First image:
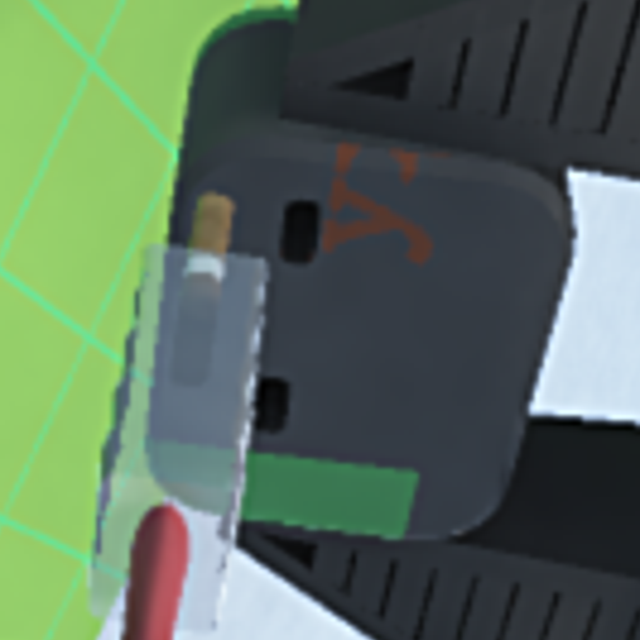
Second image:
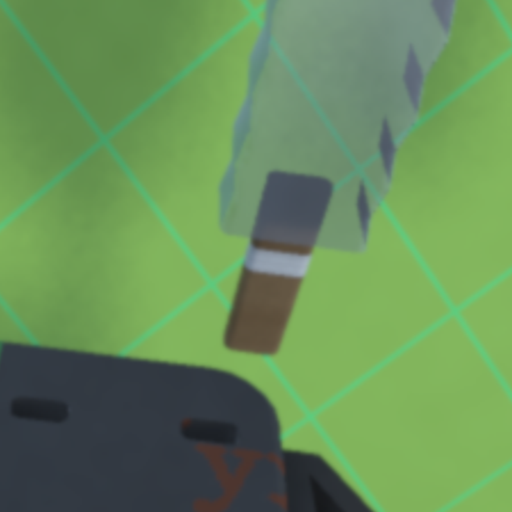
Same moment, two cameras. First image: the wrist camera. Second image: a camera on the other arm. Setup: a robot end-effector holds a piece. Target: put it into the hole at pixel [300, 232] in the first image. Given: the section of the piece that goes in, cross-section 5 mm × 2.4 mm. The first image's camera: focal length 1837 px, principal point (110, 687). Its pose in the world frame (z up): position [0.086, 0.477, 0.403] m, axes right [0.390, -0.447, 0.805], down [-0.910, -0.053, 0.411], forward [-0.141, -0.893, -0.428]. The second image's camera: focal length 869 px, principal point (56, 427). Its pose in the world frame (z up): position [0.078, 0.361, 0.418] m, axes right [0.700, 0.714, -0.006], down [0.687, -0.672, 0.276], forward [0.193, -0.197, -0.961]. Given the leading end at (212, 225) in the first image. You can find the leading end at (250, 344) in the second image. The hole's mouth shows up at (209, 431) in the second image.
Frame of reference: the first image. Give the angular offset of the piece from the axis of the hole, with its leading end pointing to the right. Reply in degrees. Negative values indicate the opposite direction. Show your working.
Leading end at (212, 225)
30 mm back along its center line: (171, 484)
If it were straight, that would be at (179, 493)
The difference has a component of 9.1 px to the left
At about 17.54 px/mm, that's 9.1 / 17.54 = 0.5 mm
Its back end leans asin(0.5 / 30) = 1° that way, so its leading end points to the right
So: 1
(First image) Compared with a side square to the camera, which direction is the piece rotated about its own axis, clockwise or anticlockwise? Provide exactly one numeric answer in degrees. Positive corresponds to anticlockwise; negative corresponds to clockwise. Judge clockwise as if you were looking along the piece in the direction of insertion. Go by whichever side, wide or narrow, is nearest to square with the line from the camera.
1
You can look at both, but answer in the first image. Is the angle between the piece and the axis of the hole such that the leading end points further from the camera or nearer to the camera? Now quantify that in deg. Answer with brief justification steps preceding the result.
Leading end at (212, 225)
30 mm back along its center line: (171, 484)
If it were straight, that would be at (179, 493)
The difference has a component of 7.5 px nearer to the camera
At about 13.81 px/mm, that's 7.5 / 13.81 = 0.5 mm
Its back end leans asin(0.5 / 30) = 1° that way, so its leading end points further from the camera
So: 1° further
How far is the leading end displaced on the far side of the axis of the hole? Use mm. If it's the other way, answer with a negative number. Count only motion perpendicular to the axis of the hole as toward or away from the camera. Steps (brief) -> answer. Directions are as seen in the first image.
The first image: leading end at (212, 225), hole at (300, 232)
The second image: leading end at (250, 344), hole at (209, 431)
Let g be the gap along the axis, d the offset away from the first image's camera, and s the offset to the right in the first image
s ≈ -6.2 mm
In the first image it looks -0.3 mm out along the axis: 0.5 g + 0.87 d + 0.04 s = -0.3
In the second image it looks 8.3 mm out along the axis: 0.71 g - 0.17 d - 0.69 s = 8.3
Solving: g = 5.0 mm, d = -2.9 mm
So: -2.9
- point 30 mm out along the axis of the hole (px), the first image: (286, 488)
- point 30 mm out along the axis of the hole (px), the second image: (298, 108)
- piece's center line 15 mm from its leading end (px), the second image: (296, 195)
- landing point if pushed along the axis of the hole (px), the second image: (238, 385)
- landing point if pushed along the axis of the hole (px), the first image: (216, 189)
